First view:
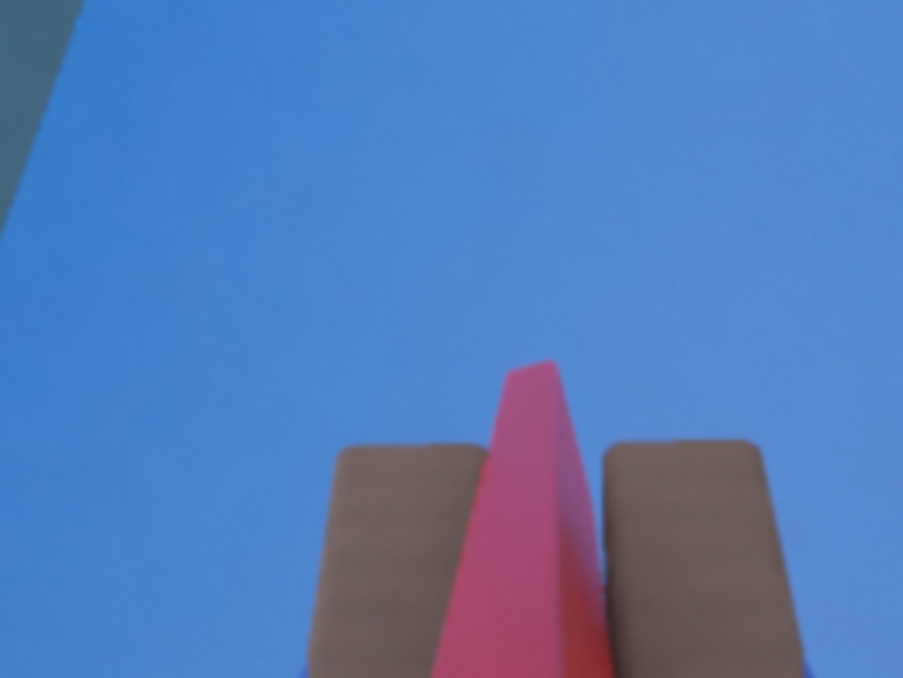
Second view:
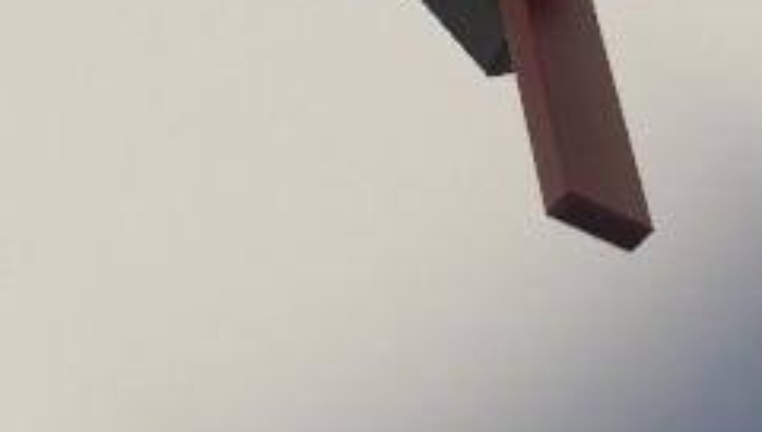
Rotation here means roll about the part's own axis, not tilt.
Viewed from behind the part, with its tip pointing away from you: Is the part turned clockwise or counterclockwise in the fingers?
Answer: counterclockwise
